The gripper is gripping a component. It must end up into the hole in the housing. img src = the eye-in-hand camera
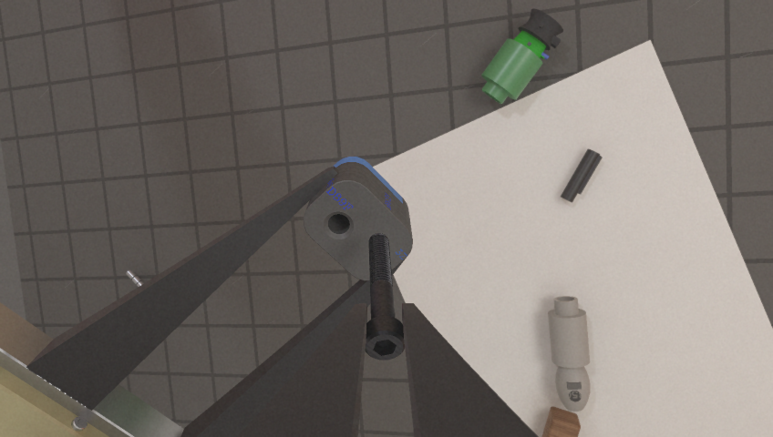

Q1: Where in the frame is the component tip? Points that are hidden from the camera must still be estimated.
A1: x=378, y=240
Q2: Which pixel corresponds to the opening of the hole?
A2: x=338, y=225
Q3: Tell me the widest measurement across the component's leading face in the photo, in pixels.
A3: 20 px
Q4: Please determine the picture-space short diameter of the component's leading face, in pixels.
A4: 16 px
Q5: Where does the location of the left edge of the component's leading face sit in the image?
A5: x=368, y=240
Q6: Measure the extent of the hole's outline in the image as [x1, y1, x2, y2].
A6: [327, 215, 349, 235]
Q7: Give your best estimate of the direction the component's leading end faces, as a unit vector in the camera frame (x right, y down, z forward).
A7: [-0.04, -0.54, 0.84]
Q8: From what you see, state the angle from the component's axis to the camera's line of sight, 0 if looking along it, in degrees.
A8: 35°
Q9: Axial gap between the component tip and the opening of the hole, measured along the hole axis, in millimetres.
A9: 13 mm
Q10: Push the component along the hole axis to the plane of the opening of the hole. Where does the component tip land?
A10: x=379, y=223
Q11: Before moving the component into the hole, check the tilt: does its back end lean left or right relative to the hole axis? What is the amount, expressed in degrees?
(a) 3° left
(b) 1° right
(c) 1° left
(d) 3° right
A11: d
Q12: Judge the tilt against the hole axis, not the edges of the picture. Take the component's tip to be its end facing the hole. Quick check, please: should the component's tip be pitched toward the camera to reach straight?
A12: No
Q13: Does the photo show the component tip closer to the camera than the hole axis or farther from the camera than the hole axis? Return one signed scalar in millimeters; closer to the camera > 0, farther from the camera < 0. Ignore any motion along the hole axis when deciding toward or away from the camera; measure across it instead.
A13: 2
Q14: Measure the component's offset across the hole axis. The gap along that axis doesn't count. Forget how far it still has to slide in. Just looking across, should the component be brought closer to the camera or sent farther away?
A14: farther away
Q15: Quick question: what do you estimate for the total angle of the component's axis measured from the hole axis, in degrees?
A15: 10°
